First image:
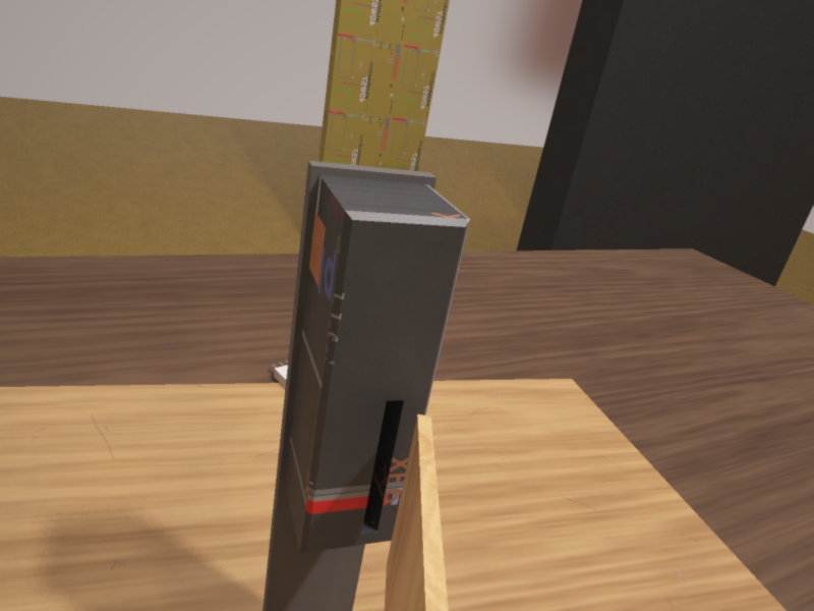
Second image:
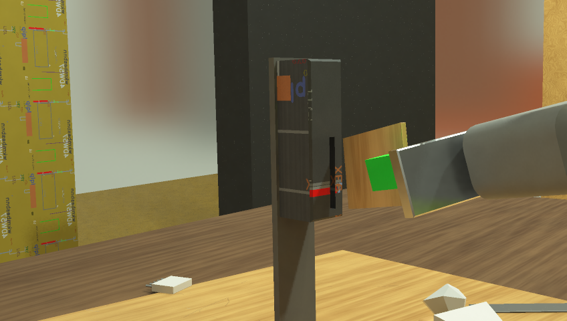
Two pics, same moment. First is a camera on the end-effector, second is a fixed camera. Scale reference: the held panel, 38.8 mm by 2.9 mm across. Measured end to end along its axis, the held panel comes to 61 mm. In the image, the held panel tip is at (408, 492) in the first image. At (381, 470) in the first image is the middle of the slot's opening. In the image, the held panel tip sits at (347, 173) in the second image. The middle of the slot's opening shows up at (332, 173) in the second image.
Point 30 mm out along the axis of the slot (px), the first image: (424, 575)
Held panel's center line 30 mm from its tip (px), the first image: (408, 584)
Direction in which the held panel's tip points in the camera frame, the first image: [0.00, -0.25, 0.97]
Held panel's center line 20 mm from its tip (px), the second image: (365, 170)
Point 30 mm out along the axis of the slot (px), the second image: (374, 177)
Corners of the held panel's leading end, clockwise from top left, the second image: (342, 138), (347, 138), (353, 208), (348, 209)
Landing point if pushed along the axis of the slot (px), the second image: (337, 172)
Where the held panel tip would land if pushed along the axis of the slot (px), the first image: (397, 468)
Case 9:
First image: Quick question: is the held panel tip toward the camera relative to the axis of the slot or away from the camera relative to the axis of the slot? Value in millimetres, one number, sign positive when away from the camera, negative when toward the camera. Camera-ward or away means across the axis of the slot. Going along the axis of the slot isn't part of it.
1.8
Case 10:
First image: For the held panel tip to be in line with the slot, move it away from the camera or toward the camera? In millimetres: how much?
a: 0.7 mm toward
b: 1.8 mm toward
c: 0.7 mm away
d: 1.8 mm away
b
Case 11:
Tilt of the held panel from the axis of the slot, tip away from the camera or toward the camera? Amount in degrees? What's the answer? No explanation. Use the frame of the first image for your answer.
Away, 18.7°
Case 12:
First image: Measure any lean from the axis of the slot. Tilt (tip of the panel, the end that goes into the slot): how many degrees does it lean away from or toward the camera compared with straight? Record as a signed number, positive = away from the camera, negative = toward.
18.7°
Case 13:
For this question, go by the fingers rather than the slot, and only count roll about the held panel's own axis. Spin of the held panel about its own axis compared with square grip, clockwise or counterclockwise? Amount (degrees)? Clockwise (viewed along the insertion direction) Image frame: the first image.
Clockwise, 10.7°
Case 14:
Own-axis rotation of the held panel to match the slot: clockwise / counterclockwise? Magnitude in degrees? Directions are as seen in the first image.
Counterclockwise, 2.6°
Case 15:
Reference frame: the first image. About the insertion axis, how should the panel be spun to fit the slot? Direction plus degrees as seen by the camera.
CCW 2.6°
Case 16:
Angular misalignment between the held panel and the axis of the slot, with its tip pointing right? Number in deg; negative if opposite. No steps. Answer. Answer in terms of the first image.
13.2
